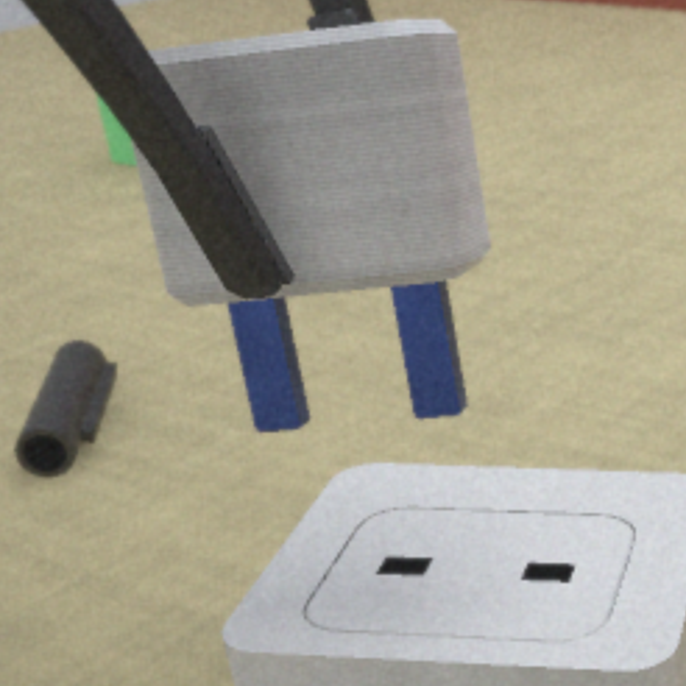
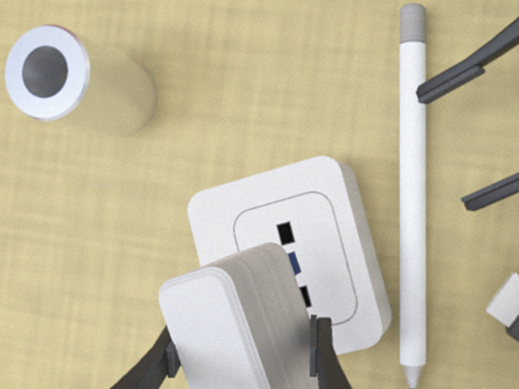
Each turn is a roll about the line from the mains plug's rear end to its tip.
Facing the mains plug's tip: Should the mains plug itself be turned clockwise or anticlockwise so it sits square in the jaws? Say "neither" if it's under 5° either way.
anticlockwise
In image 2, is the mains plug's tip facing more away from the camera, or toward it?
away
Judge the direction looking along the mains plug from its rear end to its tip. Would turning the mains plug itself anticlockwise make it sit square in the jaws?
no
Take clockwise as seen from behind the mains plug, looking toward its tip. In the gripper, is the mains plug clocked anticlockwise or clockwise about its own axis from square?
anticlockwise
